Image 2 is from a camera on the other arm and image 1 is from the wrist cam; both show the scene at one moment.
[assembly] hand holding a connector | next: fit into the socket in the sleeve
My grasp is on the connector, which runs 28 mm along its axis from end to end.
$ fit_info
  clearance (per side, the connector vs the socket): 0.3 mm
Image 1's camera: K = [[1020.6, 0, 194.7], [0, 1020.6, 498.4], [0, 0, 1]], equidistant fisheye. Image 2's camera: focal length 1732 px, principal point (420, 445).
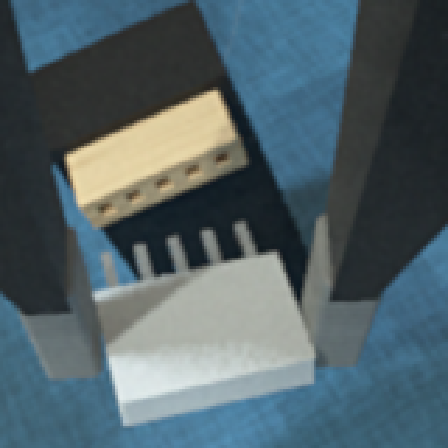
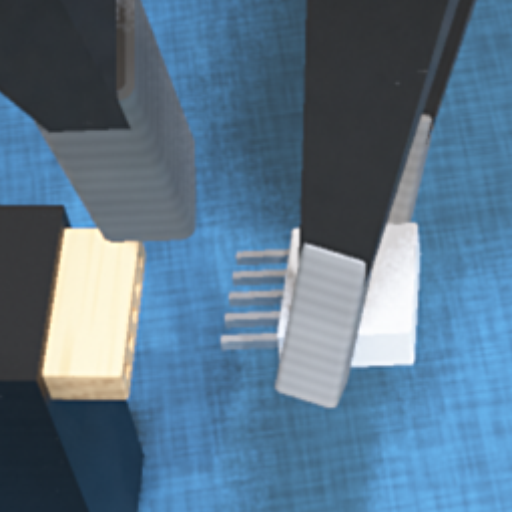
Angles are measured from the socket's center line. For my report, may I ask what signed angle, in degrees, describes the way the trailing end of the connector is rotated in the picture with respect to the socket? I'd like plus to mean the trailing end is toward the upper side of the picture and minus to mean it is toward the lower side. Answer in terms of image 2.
+2.7°
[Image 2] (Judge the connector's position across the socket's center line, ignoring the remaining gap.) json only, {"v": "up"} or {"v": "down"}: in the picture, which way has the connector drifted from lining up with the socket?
{"v": "up"}
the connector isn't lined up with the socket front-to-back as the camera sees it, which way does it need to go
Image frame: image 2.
back, away from the camera
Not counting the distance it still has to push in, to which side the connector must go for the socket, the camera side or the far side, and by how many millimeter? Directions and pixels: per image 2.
To the far side, 4.1 mm.
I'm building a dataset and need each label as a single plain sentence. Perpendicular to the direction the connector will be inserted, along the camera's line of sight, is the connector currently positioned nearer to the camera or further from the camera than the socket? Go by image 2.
It is positioned nearer to the camera.
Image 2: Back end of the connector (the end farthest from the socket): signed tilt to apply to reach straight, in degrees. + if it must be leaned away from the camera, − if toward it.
2.9°
